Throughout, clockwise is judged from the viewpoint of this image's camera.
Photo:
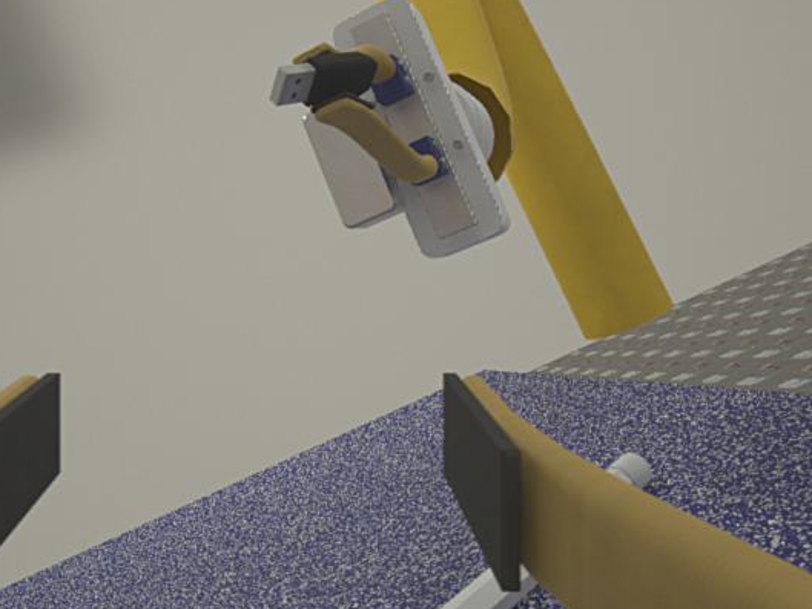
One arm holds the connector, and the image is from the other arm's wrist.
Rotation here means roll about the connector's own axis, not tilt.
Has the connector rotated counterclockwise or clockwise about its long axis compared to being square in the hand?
Counterclockwise
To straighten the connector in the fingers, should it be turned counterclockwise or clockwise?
Clockwise
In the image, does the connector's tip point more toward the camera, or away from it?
Toward
